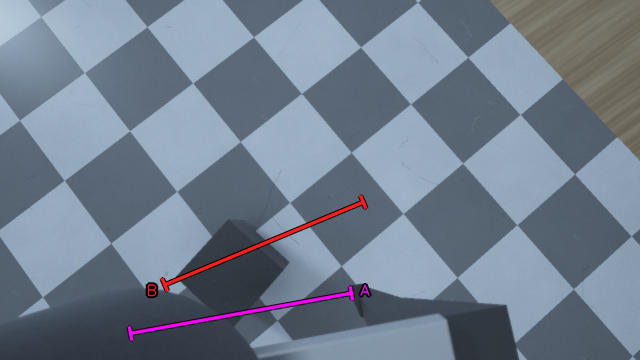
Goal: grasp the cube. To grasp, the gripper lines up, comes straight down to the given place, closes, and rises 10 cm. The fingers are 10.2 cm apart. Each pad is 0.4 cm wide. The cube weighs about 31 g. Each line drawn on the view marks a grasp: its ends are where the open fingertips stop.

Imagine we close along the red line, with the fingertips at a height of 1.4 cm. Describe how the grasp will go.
It's held firmly, and lifts cleanly.
